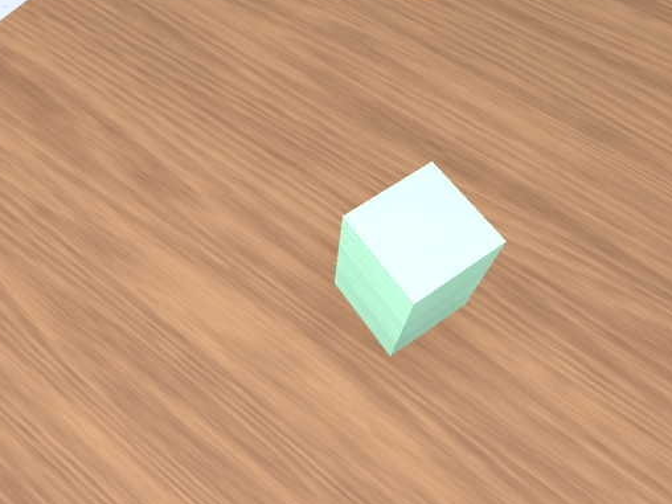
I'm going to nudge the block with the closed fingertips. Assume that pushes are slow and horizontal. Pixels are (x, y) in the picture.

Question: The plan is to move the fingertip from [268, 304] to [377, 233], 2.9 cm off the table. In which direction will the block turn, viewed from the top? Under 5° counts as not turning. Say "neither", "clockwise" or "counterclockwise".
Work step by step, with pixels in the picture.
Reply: In the picture, it goes mostly right.
The center of mass is at [410, 264]. Projected to the push's height, it's at [408, 268].
The push's line passes above the center of mass.
Pushing right, above the center of mass, turns it clockwise.
Answer: clockwise
